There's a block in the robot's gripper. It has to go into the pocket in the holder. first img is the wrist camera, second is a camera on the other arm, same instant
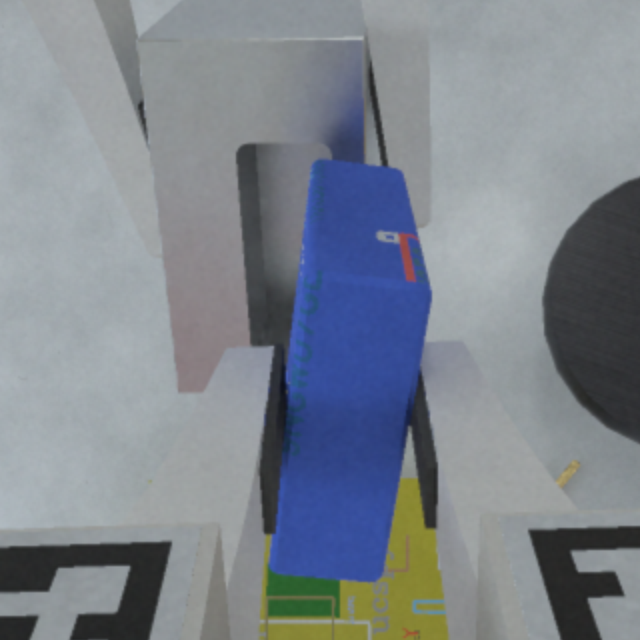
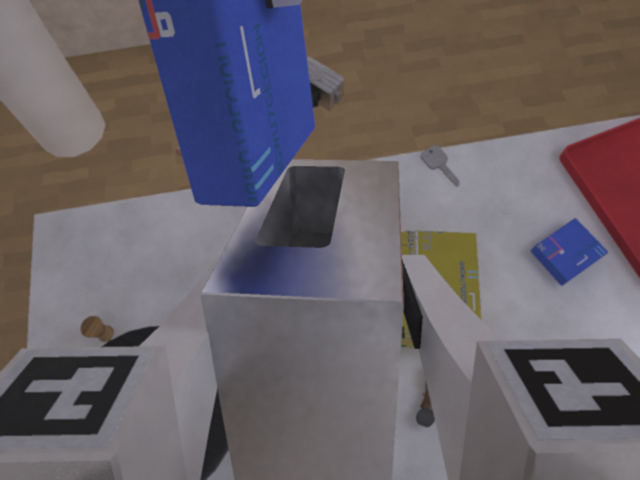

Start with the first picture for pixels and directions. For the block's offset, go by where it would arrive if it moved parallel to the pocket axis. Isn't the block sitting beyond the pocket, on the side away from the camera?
No

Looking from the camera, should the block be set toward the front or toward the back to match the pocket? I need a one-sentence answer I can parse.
It should be set toward the back.

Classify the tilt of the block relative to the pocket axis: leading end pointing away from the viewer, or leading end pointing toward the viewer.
Away

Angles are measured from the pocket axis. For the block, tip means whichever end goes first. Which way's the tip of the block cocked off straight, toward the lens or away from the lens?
Away

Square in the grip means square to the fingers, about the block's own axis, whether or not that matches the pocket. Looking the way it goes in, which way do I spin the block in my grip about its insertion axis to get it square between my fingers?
Counterclockwise

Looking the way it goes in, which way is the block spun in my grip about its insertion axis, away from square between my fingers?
Clockwise

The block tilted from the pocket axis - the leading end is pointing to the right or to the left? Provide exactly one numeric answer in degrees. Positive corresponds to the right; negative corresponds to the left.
-3

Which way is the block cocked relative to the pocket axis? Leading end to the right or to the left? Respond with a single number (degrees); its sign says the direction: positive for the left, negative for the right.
+3

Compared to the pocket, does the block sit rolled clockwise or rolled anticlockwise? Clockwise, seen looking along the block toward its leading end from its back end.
Clockwise

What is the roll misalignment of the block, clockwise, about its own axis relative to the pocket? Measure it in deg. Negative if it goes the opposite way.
+9
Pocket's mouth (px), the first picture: [289, 263]
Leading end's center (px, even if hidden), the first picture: [341, 285]
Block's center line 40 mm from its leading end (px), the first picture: [345, 419]
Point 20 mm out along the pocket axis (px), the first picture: [273, 322]
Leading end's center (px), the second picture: [262, 162]
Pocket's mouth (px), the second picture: [305, 200]
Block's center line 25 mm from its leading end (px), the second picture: [238, 37]
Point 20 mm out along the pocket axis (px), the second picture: [301, 108]
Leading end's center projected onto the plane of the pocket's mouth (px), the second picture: [266, 200]
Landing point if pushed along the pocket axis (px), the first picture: [345, 261]

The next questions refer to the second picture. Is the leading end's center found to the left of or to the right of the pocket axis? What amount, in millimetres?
Left, 9 mm

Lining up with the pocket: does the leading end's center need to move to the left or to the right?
Right
